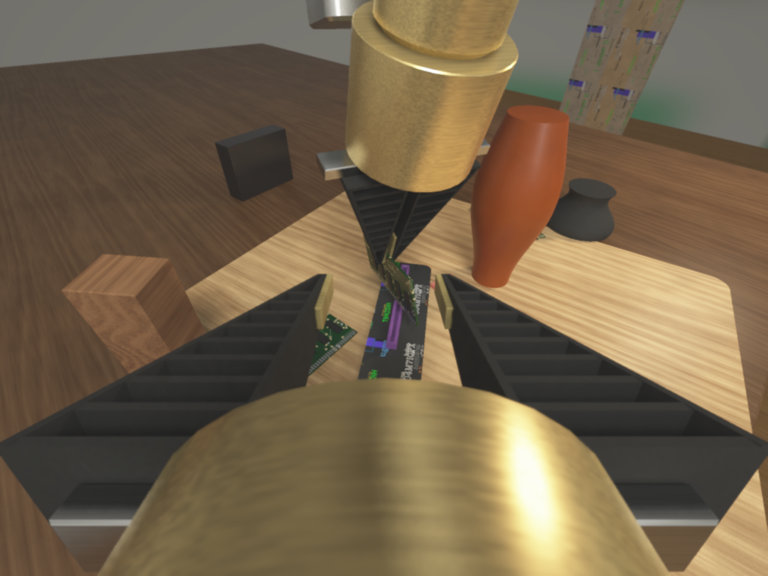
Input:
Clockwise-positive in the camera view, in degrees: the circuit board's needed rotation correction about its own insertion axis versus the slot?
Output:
34°
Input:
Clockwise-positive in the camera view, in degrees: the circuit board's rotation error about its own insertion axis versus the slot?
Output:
-34°
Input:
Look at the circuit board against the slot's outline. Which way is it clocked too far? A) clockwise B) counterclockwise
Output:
B
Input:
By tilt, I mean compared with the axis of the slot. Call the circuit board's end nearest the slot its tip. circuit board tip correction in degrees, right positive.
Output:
-10
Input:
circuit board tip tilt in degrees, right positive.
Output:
10
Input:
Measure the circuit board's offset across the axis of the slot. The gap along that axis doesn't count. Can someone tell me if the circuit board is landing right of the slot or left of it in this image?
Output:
It's landing left of it.
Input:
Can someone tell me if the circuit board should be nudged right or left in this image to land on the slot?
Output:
It should be nudged right.
